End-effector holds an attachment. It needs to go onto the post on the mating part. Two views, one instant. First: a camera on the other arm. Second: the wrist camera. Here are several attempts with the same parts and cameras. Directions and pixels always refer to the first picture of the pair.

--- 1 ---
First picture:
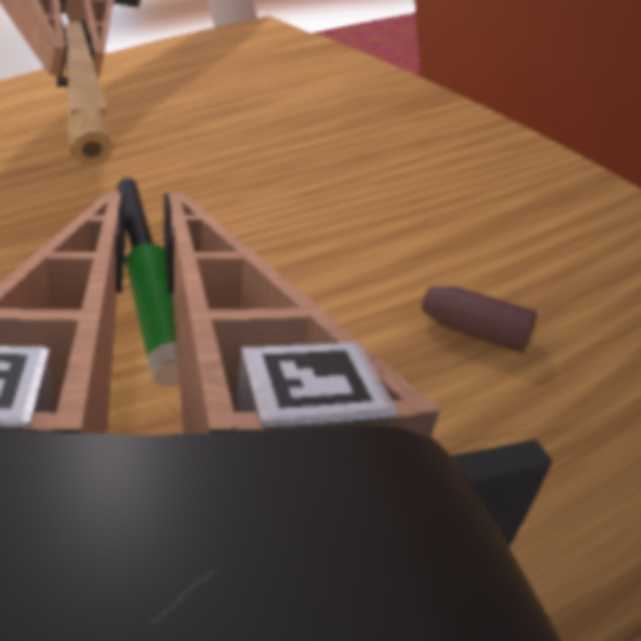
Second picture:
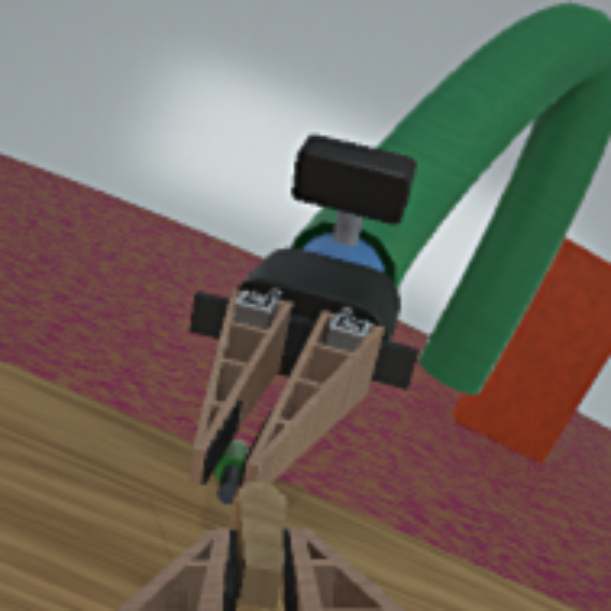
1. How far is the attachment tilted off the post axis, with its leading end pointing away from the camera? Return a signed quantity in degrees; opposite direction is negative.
3
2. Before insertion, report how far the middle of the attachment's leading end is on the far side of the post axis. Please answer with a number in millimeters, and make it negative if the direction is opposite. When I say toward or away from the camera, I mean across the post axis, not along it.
-3.9
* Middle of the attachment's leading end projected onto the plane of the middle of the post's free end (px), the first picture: [99, 183]

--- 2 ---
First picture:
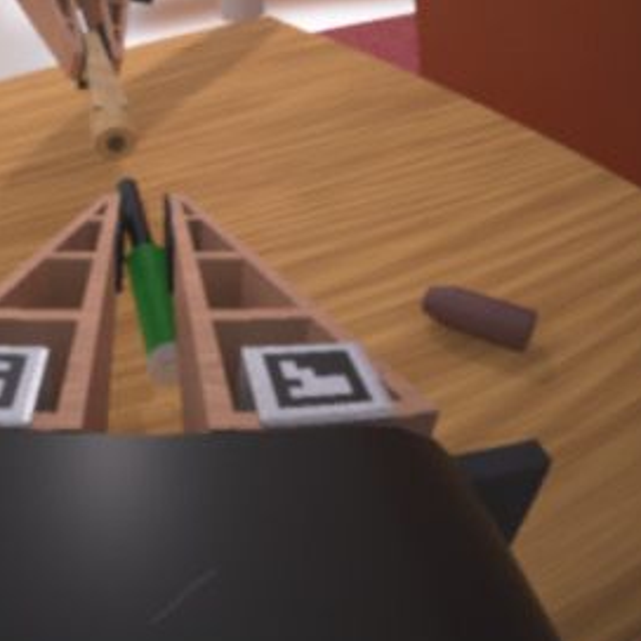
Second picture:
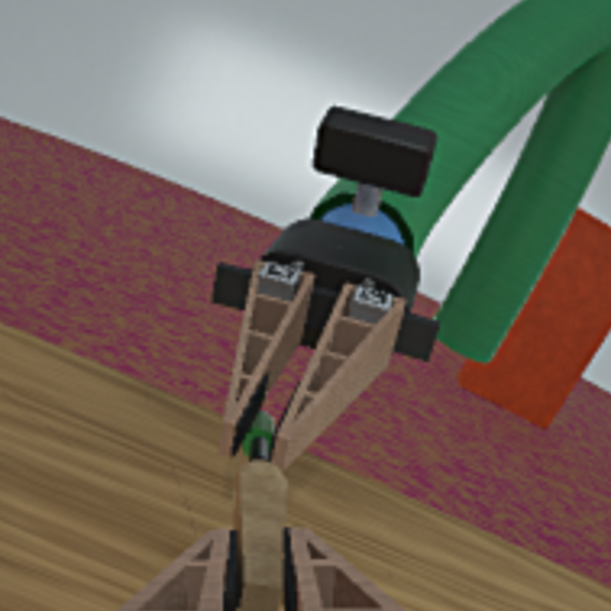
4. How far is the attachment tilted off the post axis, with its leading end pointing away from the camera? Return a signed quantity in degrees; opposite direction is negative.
0
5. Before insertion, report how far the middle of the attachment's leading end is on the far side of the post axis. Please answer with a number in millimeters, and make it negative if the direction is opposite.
0.0
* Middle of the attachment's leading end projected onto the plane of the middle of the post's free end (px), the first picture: [126, 186]

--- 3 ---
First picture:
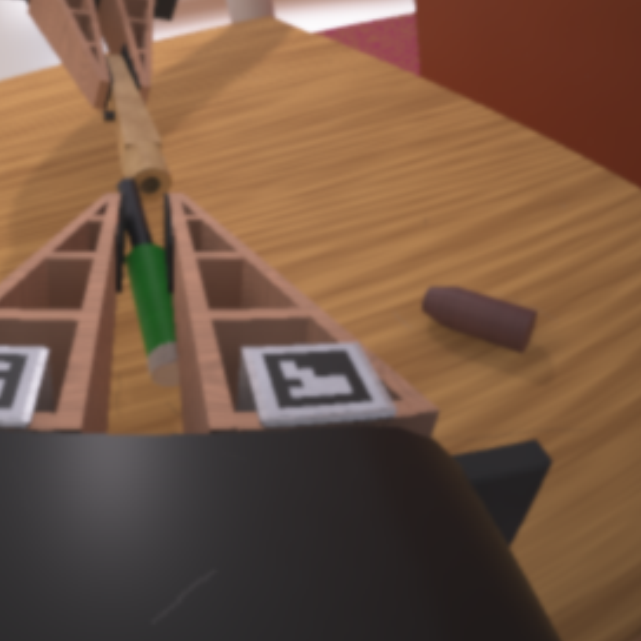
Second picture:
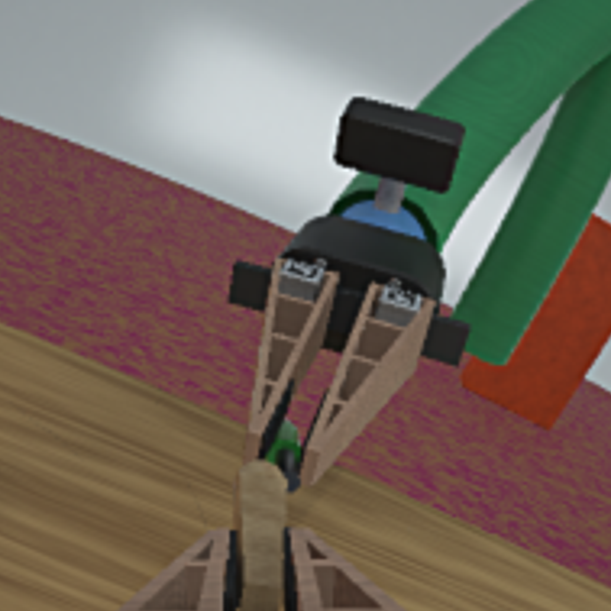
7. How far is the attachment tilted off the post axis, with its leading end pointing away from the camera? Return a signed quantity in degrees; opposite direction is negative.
0
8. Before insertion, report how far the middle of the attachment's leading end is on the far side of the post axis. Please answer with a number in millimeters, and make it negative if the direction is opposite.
4.3
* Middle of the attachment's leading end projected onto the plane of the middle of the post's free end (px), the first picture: [151, 189]
